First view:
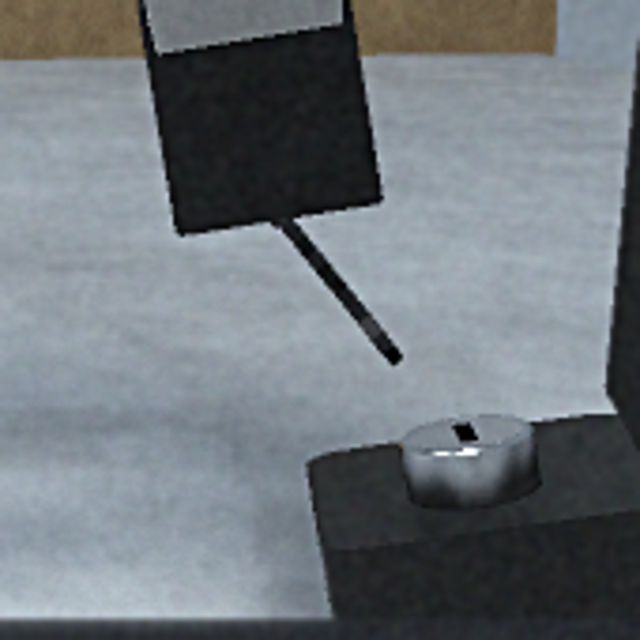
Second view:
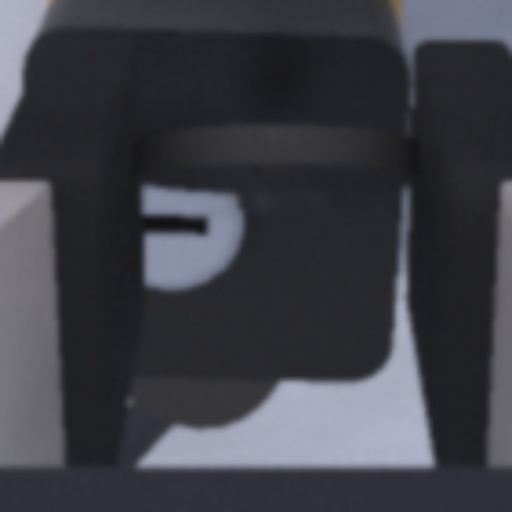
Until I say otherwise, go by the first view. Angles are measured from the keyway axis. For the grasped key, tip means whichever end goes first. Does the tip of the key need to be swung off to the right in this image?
No.

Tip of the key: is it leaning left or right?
Right.

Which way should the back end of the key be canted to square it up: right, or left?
It should be canted right.

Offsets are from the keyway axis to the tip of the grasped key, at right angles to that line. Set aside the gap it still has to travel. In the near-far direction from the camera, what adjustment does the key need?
Move it nearer the camera.

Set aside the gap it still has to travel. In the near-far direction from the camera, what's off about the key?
It's too far from the camera.

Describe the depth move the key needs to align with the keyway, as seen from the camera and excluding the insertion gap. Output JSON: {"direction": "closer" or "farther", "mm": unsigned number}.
{"direction": "closer", "mm": 12.0}

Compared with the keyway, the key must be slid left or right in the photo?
Right
